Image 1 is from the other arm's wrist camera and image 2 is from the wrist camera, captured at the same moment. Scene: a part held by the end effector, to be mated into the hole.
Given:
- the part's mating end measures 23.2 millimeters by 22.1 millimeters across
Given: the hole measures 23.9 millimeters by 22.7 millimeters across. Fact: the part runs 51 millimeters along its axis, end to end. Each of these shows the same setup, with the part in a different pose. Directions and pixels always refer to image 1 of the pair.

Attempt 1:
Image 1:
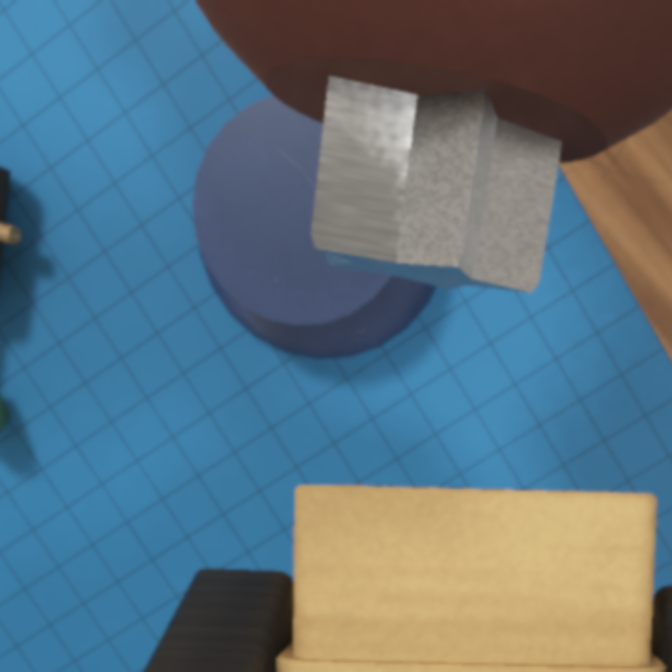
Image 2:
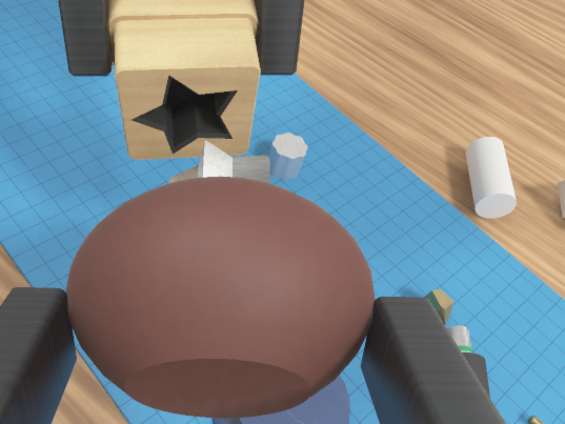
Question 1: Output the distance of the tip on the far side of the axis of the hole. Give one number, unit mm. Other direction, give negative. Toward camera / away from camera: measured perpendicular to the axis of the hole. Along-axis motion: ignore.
-3.7

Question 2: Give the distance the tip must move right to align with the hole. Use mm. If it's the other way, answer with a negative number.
6.3

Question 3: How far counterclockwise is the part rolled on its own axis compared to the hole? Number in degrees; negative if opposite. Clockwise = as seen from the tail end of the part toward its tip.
3.3

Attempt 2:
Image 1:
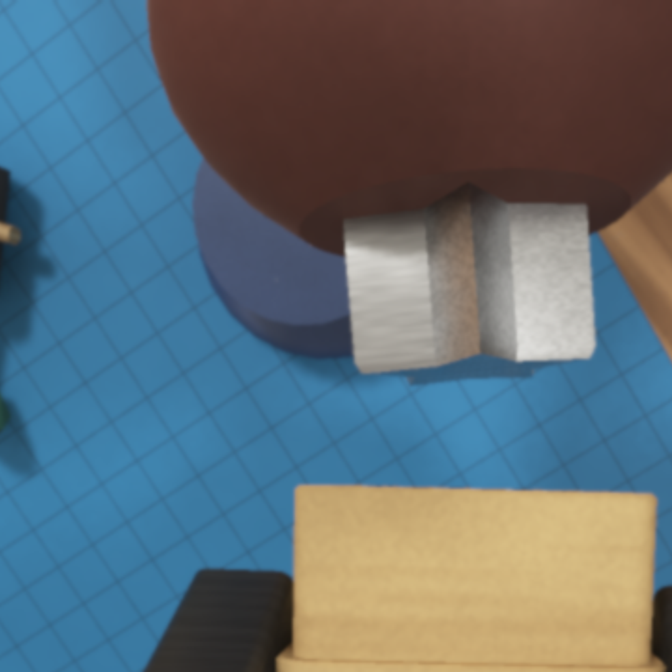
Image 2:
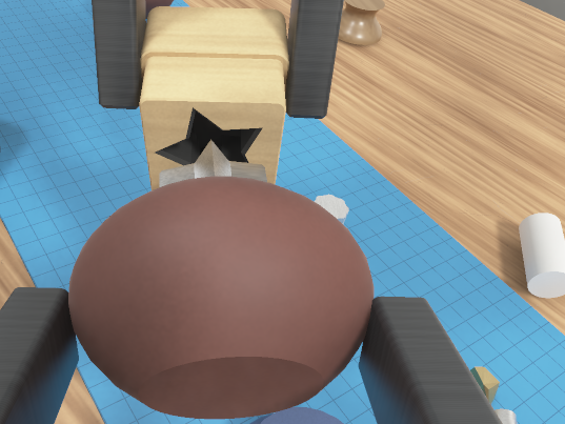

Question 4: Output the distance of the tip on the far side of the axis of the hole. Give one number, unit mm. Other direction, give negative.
-3.7

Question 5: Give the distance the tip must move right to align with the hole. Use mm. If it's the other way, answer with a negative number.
0.2

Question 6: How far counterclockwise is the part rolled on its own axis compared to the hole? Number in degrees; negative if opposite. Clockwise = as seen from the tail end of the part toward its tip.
-16.7

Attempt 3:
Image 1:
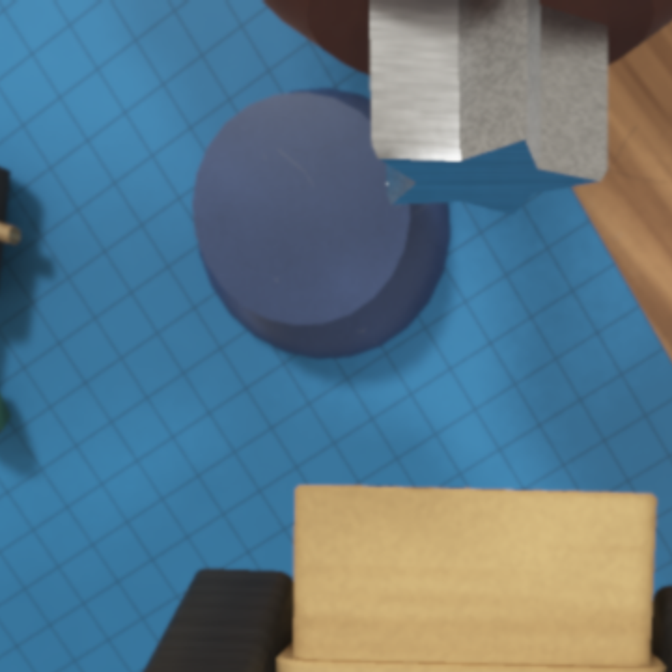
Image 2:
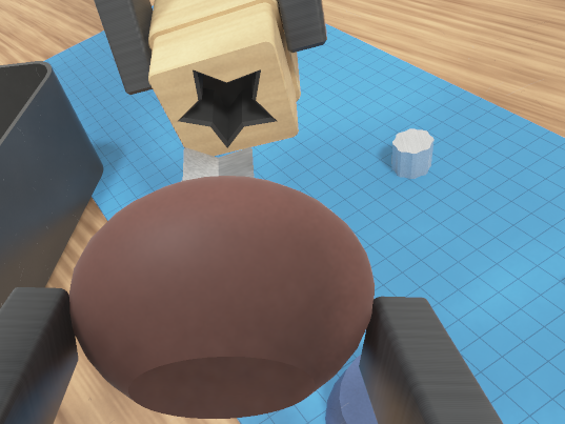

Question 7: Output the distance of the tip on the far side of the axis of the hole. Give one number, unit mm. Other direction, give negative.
-5.1

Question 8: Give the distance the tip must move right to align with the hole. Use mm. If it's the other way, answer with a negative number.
0.0

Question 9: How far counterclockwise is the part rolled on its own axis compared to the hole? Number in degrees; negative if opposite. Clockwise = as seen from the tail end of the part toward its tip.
-1.0
